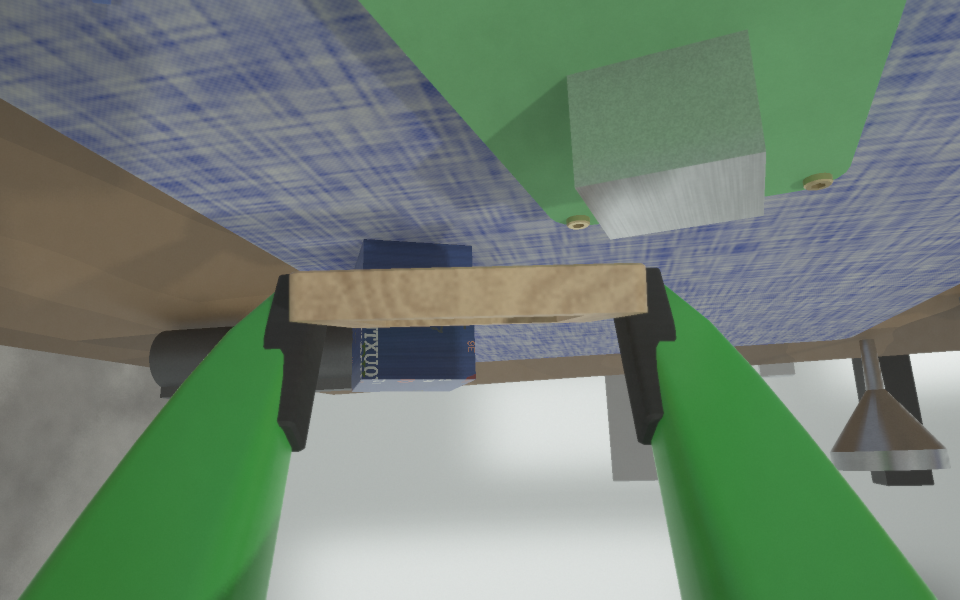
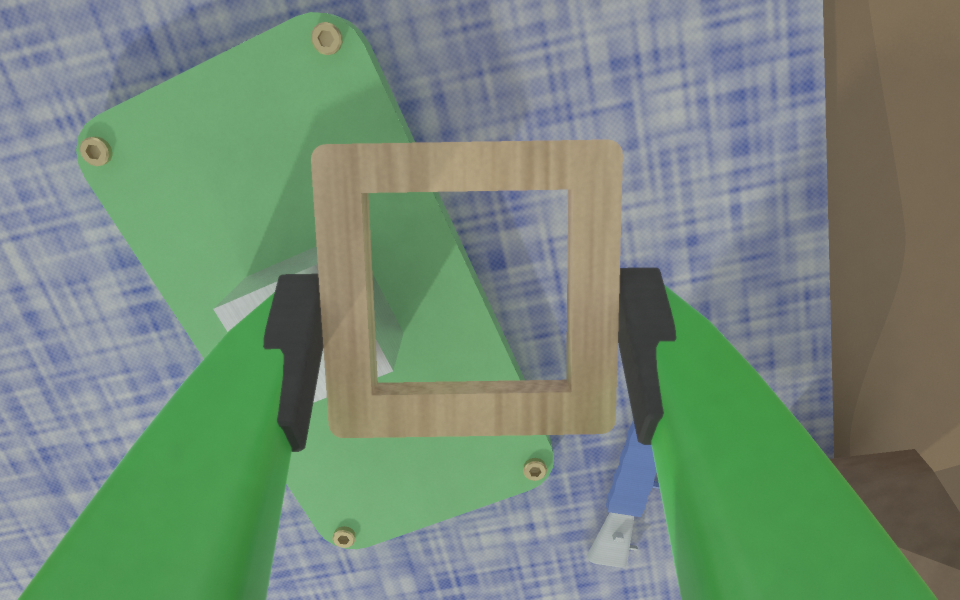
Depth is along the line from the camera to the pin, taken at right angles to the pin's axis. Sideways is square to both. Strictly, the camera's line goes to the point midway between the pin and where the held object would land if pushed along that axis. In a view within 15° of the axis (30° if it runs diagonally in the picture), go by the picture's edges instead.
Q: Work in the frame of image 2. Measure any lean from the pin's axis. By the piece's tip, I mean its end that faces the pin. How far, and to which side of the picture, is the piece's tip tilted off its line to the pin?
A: 4° to the right

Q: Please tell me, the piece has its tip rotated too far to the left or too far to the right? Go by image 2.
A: Too far to the right.

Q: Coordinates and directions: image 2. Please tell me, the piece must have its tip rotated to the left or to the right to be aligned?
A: To the left.

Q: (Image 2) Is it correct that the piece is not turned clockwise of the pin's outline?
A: No

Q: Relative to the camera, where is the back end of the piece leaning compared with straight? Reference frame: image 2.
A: Toward the camera

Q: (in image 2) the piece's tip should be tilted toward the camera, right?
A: yes

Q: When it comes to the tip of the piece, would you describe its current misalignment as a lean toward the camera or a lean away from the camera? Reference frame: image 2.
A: Away

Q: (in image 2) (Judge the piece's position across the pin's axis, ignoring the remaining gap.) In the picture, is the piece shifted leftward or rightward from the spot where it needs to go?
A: It's shifted rightward.

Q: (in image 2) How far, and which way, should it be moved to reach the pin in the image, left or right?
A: 23.5 mm left

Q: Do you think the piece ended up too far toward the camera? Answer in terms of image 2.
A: Yes

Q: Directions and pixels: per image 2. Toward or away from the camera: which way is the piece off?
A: Toward the camera
